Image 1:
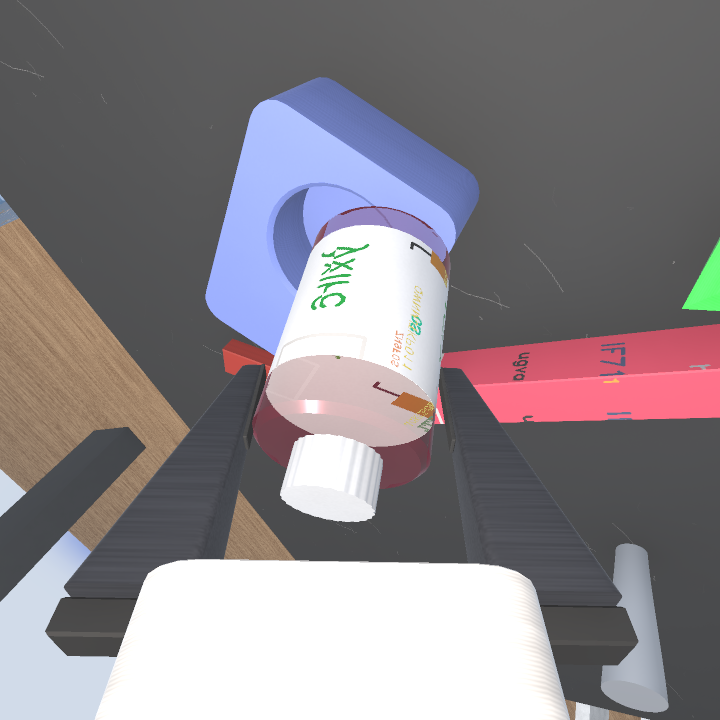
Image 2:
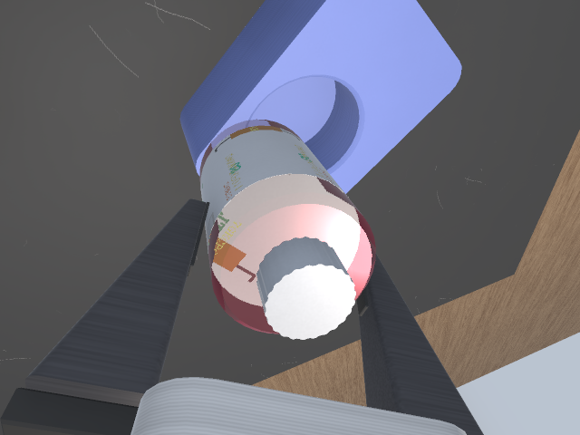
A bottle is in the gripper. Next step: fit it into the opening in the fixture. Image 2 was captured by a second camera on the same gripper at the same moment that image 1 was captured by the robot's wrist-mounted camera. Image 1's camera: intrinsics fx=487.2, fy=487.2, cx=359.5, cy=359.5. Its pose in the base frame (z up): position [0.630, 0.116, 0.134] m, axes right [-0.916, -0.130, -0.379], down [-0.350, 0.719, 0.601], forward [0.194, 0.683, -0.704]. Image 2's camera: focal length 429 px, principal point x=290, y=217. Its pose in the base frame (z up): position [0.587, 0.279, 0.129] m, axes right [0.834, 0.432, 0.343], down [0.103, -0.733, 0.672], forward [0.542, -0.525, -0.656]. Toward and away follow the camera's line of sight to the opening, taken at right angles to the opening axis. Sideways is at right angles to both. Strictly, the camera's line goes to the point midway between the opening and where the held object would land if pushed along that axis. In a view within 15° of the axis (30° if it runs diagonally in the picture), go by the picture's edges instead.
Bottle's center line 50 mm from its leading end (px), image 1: x=352, y=391
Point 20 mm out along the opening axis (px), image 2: x=324, y=165
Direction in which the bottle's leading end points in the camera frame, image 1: [0.18, -0.80, 0.57]
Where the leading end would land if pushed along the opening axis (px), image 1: x=394, y=242
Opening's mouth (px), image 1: x=332, y=258

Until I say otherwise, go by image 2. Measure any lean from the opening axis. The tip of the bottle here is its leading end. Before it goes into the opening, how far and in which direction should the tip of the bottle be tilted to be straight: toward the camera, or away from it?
18° toward the camera

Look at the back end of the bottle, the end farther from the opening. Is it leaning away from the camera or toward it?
Toward it
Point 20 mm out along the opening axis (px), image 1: x=308, y=285
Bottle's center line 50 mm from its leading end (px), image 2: x=283, y=237
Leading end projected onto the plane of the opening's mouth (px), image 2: x=247, y=154
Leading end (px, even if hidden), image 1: x=381, y=260
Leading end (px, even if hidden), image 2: x=256, y=173
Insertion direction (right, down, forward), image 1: [0.38, -0.60, 0.70]
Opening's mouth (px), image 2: x=305, y=137

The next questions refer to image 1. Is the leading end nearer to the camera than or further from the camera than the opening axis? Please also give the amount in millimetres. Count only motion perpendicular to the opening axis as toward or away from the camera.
Nearer, 22.3 mm

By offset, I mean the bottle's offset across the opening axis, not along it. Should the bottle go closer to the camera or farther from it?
Farther
